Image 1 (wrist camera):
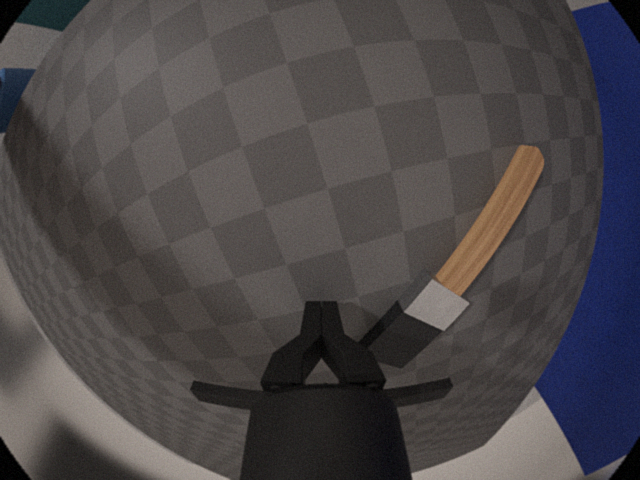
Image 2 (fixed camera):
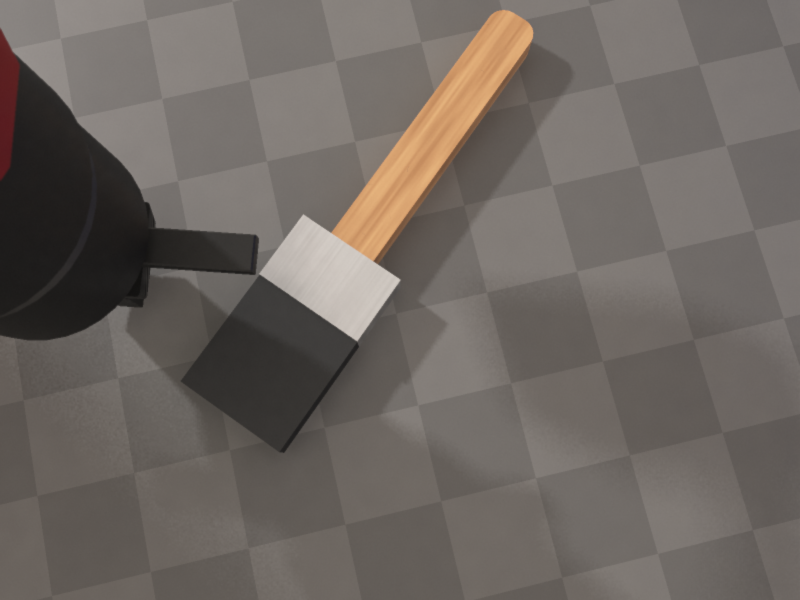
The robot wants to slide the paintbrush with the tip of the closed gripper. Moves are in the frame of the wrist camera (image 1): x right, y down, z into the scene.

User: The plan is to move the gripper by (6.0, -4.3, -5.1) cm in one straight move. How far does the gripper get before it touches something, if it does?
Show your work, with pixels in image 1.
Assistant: Path of the gripper's tip: (320, 314) to (470, 242)
Height above the table: 0.9 cm to 4.1 cm
Nothing is in the way.
Answer: All the way

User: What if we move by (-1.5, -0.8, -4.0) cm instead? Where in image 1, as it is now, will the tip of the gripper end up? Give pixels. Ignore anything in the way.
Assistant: (285, 325)

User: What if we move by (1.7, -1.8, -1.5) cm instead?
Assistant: (353, 289)
